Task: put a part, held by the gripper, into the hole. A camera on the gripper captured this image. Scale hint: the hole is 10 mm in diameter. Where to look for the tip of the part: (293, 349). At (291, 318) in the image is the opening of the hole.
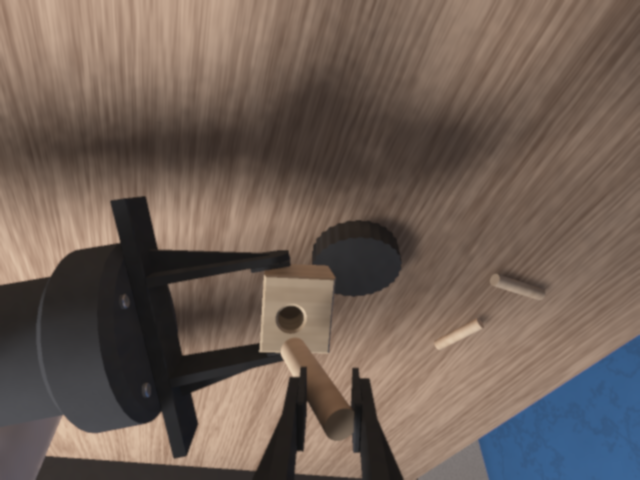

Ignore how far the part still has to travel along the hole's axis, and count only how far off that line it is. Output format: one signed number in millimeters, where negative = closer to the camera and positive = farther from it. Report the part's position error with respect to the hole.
8.6
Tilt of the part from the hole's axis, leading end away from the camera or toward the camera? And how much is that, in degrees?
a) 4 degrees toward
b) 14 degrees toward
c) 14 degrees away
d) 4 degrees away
a
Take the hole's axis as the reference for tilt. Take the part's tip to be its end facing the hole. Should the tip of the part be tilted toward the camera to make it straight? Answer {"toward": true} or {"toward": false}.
{"toward": false}
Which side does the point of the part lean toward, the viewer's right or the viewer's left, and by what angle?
The viewer's left, 13°
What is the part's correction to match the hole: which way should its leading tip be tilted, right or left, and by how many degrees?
Right, 13 degrees
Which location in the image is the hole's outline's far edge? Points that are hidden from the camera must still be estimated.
(292, 331)
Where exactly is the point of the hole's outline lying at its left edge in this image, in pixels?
(277, 320)
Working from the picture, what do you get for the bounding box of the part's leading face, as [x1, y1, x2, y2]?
[280, 337, 305, 361]
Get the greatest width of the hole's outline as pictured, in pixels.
27 px
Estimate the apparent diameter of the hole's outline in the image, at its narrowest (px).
25 px
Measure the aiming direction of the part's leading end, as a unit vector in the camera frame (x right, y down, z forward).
[-0.34, -0.20, 0.92]
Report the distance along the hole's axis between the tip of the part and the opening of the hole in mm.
8.4 mm
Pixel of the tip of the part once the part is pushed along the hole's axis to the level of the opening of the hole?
(292, 340)
